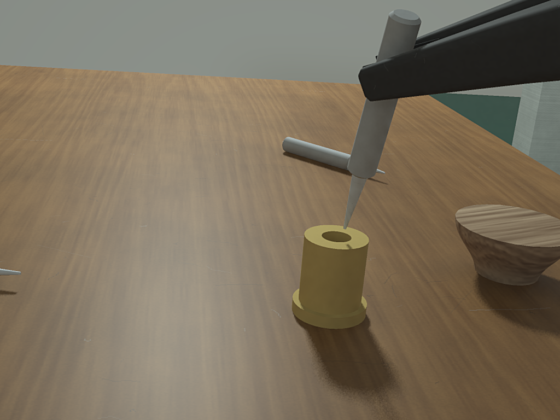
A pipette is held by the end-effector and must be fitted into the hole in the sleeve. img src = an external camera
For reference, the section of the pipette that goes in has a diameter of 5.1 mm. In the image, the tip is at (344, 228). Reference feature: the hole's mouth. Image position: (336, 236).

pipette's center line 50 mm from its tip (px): (383, 93)
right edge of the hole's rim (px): (351, 238)
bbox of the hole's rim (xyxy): [321, 231, 351, 242]
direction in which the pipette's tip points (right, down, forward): [-0.17, 0.79, 0.59]
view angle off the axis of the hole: 69°
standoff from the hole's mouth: 3.6 mm
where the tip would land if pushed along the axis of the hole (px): (343, 238)
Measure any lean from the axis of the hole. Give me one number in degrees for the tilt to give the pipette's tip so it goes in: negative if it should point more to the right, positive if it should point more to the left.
-8°
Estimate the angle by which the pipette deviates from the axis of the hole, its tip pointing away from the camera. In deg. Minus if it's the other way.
16
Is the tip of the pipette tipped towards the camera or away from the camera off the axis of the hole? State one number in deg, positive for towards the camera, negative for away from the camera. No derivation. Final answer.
-16
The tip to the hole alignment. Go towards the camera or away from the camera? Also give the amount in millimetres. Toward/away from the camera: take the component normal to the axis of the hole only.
away, 0.9 mm
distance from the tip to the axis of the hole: 2.6 mm
